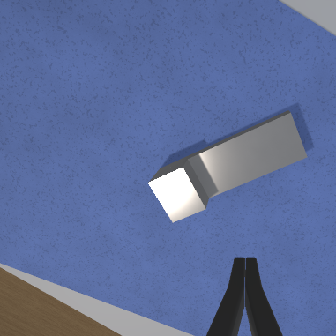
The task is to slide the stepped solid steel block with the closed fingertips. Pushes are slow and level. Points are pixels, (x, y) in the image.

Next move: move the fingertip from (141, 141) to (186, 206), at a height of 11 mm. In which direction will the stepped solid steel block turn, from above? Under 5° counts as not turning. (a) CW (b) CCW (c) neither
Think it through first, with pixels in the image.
In the image, it goes mostly down.
The center of mass is at (216, 170).
The push's line passes left of the center of mass.
Pushing down, left of the center of mass, turns it counterclockwise.
Answer: b
